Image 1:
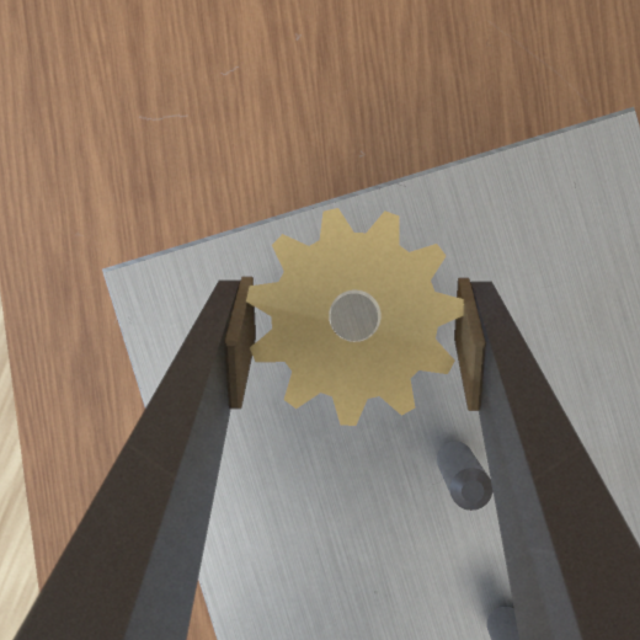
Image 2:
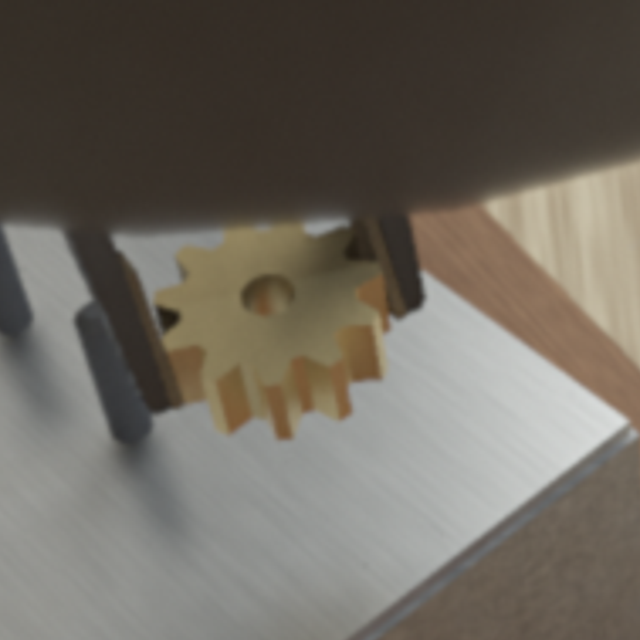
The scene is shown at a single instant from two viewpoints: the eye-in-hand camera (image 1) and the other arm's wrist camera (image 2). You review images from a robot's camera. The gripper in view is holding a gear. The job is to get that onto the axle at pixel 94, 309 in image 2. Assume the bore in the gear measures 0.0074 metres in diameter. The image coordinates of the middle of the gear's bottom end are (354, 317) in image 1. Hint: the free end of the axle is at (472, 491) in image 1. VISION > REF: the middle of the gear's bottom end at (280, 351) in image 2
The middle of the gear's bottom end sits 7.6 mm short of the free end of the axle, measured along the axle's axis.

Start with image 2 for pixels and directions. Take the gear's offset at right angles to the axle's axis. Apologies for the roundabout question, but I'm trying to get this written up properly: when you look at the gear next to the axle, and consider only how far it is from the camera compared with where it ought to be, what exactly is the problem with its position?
It's too close to the camera
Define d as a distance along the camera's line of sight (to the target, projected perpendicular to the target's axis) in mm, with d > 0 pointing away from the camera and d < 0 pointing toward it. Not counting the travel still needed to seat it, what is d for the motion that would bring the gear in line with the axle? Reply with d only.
25.6
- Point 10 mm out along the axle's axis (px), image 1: (481, 506)
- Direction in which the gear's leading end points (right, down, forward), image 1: [0.00, 0.03, 1.00]
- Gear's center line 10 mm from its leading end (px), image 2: (269, 304)
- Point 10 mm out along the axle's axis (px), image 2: (79, 261)
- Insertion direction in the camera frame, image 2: [0.15, 0.65, 0.75]
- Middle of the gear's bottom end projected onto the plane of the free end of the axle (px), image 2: (288, 387)
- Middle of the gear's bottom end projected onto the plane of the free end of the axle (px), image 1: (354, 315)
